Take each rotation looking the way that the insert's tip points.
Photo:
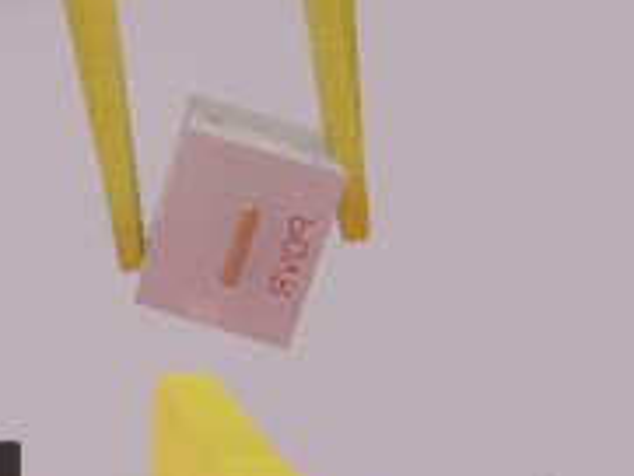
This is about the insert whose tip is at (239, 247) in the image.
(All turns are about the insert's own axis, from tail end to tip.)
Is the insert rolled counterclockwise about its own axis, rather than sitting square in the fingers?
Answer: Yes

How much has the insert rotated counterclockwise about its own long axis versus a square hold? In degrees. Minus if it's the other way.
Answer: 25
